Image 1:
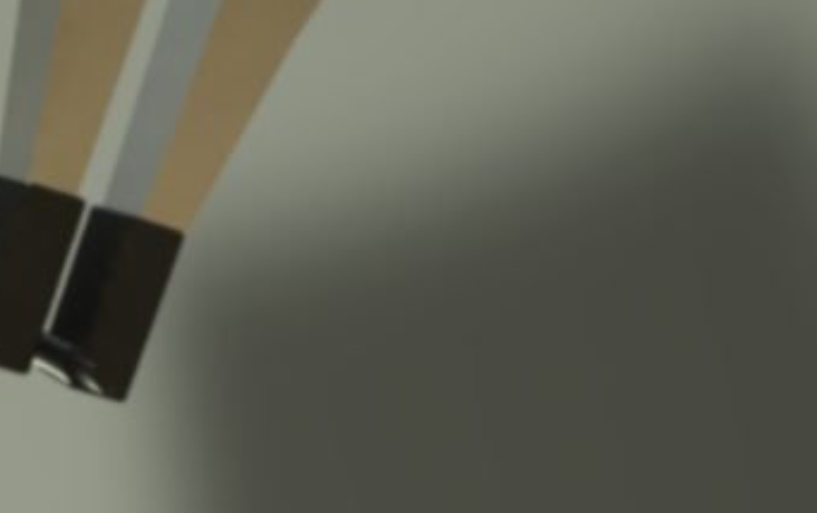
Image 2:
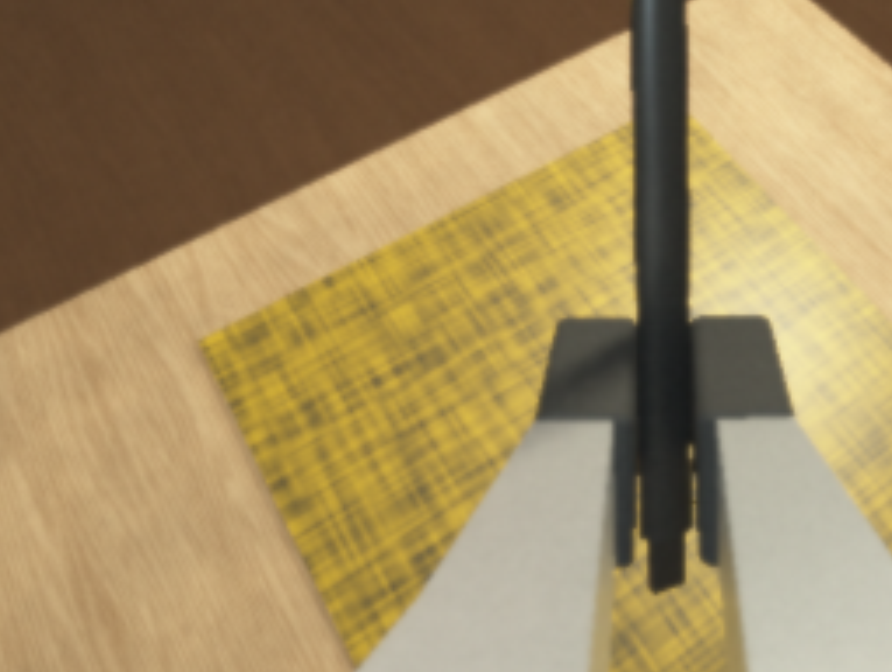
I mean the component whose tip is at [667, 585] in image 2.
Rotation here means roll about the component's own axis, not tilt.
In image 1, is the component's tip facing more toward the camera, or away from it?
Toward
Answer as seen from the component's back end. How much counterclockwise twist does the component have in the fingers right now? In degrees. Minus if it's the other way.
30
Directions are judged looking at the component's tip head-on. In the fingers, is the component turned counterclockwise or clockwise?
Clockwise
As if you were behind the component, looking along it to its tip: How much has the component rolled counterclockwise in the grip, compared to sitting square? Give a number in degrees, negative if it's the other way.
30
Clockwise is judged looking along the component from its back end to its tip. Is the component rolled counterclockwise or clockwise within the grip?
Counterclockwise
